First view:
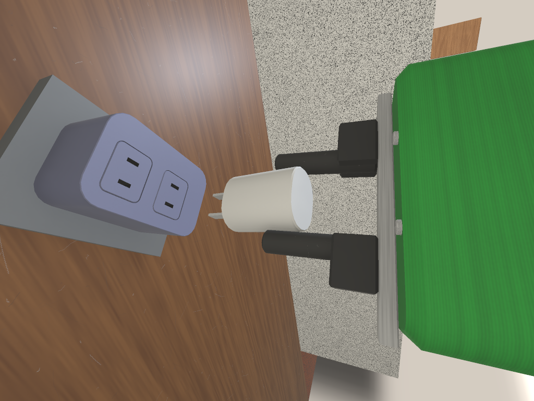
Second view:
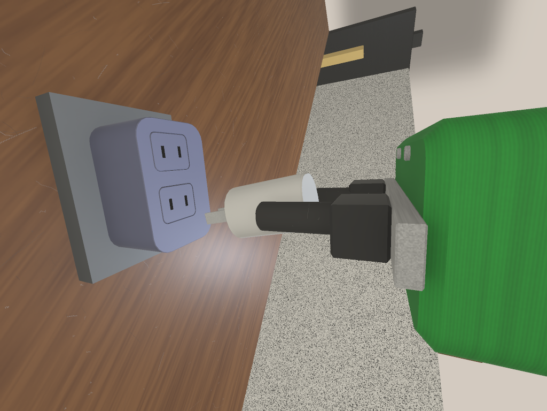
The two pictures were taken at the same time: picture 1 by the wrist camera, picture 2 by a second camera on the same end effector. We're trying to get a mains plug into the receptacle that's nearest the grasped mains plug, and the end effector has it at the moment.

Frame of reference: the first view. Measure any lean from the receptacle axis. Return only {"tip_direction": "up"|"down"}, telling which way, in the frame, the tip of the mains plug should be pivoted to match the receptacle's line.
{"tip_direction": "up"}
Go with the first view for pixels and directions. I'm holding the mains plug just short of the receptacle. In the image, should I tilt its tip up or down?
Up
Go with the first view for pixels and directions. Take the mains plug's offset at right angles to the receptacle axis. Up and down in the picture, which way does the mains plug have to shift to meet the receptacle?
Up
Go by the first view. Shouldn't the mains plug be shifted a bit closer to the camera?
Yes
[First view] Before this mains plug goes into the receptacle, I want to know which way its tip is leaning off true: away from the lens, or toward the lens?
Away from the lens
